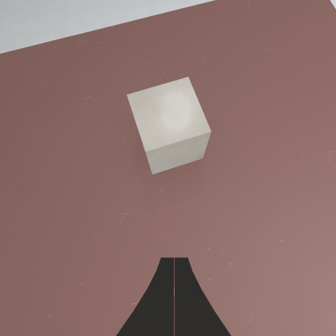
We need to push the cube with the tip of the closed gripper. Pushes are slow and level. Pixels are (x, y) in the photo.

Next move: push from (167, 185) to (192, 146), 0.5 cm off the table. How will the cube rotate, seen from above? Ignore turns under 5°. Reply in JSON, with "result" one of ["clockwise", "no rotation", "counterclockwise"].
{"result": "counterclockwise"}
